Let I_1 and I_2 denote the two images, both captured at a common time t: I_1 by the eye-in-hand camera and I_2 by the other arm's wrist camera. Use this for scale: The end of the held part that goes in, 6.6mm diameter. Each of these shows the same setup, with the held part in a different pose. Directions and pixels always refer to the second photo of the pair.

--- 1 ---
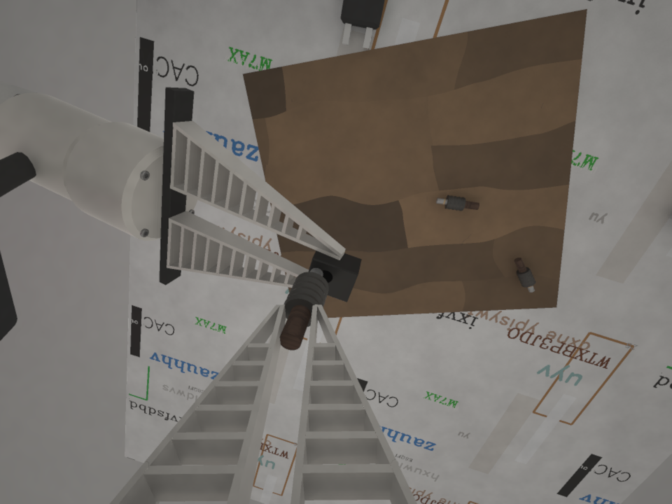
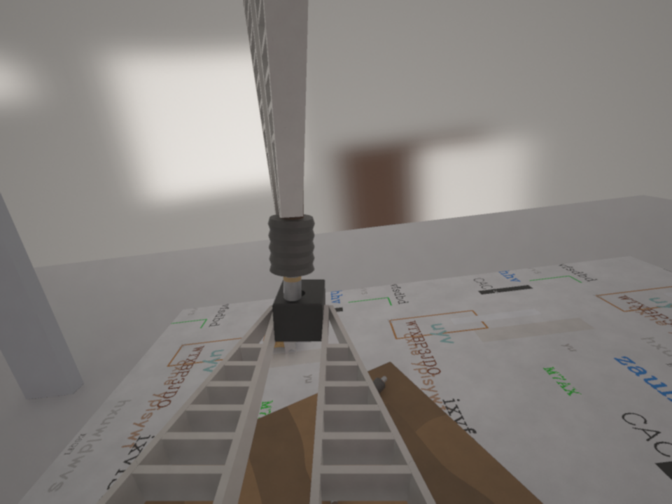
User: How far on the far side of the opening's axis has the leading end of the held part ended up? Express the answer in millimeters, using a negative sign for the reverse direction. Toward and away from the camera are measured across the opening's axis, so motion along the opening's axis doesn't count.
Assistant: -5
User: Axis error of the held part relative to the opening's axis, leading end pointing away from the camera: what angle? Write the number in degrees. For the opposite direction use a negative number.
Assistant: -1
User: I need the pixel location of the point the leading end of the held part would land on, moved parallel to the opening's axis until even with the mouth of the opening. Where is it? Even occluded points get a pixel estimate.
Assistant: (292, 298)
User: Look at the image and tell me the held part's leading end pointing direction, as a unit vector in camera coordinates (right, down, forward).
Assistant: [-0.03, 0.95, 0.30]

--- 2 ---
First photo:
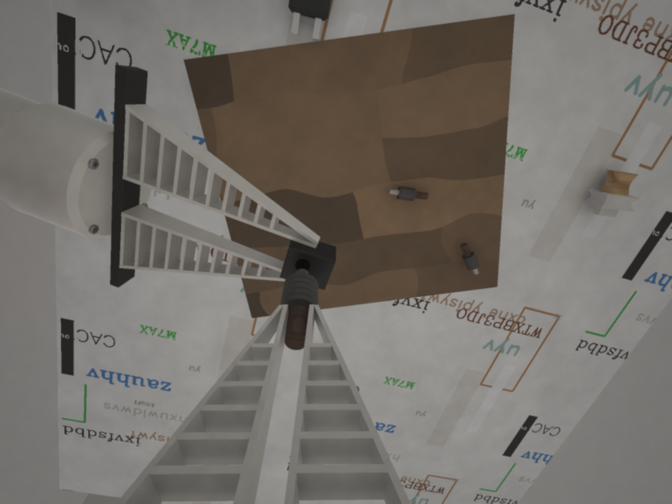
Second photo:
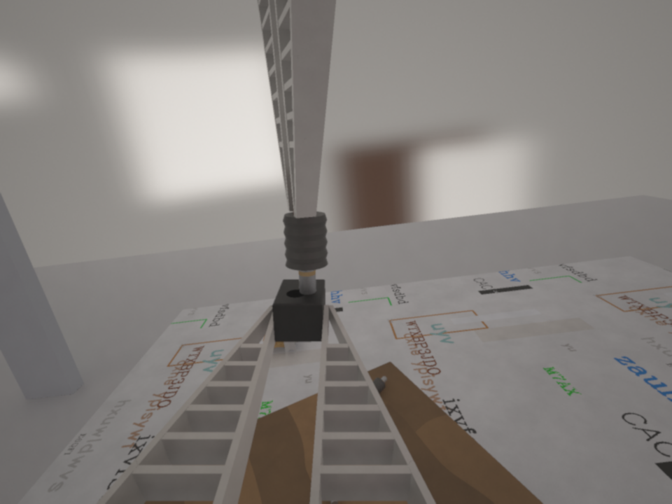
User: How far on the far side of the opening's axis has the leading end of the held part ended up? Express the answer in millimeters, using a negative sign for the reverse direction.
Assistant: 1
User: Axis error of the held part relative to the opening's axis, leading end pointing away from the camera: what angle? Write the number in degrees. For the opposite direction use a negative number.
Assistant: -2
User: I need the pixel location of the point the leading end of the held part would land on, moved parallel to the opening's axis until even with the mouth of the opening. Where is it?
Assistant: (307, 292)
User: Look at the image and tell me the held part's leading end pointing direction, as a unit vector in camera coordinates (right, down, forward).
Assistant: [0.01, 0.96, 0.27]

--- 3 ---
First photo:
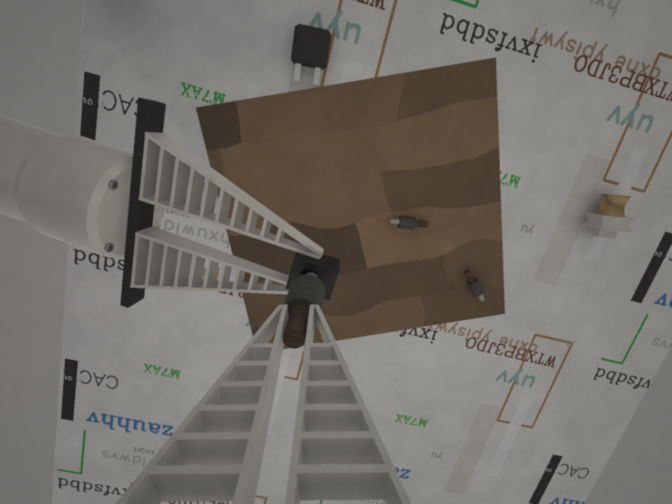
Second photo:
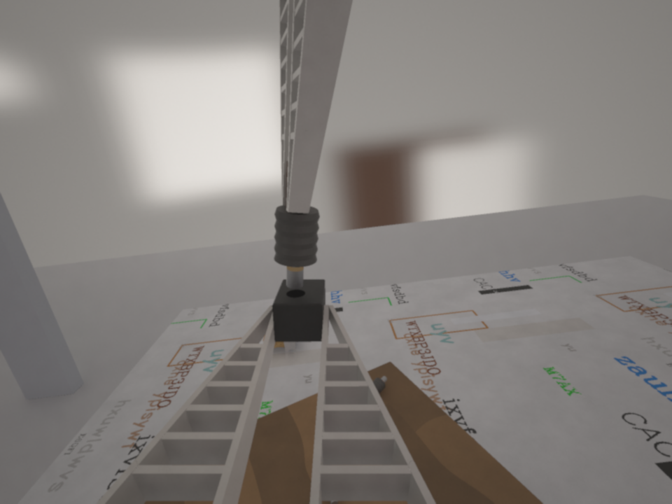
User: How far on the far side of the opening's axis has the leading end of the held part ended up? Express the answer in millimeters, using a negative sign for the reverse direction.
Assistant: 2
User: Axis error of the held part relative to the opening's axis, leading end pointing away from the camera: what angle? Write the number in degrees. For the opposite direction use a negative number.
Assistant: 3
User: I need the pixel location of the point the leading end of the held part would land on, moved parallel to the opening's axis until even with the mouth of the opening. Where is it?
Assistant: (294, 291)
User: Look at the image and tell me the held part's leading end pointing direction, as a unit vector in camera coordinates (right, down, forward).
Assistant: [-0.08, 0.93, 0.36]

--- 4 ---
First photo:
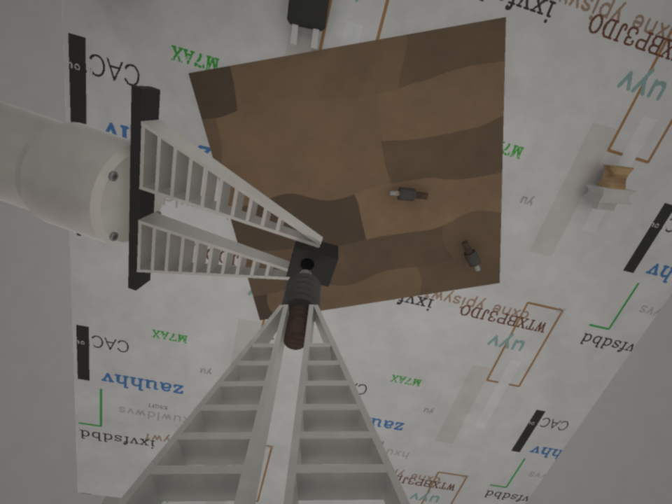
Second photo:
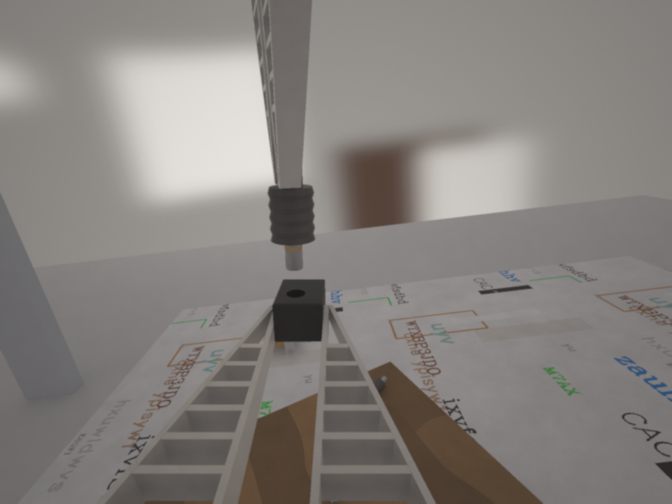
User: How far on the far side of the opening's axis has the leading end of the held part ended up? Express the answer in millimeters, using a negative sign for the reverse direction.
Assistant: 0
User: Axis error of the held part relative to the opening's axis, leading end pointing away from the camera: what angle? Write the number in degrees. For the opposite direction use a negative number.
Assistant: 0
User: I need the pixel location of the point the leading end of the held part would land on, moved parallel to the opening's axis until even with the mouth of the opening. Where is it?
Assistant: (295, 293)
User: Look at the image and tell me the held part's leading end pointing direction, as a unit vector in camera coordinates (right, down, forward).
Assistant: [0.00, 0.95, 0.31]

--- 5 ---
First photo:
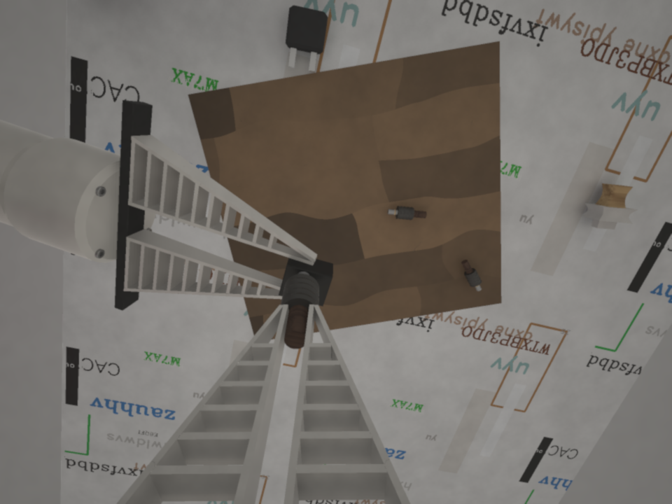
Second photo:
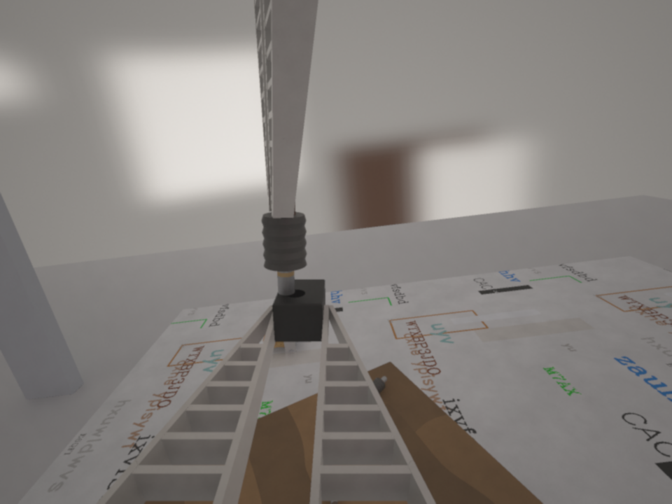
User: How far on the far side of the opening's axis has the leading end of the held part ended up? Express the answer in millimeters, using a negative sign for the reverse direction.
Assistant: 1
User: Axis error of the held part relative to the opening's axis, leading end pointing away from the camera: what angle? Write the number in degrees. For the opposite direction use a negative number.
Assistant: -2
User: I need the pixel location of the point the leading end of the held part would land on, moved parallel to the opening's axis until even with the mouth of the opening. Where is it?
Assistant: (286, 292)
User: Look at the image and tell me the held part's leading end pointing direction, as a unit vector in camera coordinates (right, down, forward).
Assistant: [-0.01, 0.96, 0.28]

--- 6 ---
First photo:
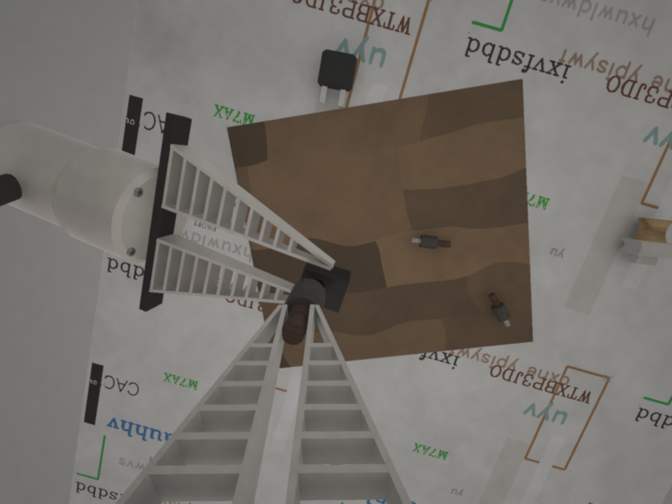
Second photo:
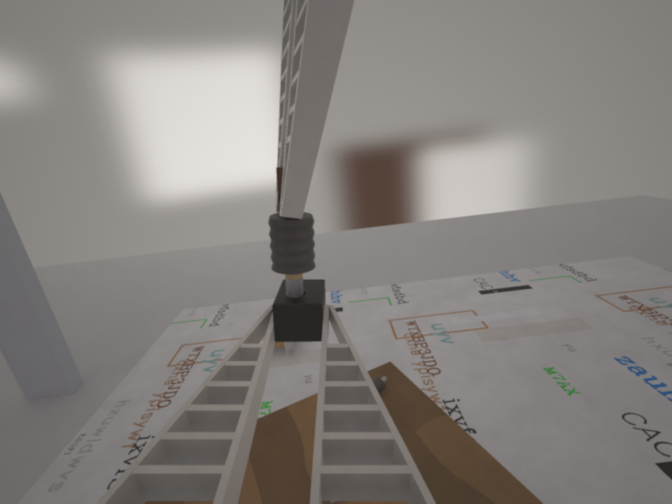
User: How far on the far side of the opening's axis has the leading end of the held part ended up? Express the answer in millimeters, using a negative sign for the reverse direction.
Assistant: -2
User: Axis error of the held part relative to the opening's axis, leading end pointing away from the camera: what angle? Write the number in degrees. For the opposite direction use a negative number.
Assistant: 0
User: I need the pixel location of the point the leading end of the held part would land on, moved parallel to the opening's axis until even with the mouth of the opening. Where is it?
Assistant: (295, 296)
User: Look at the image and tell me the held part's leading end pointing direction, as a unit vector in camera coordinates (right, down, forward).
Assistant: [0.00, 0.95, 0.31]
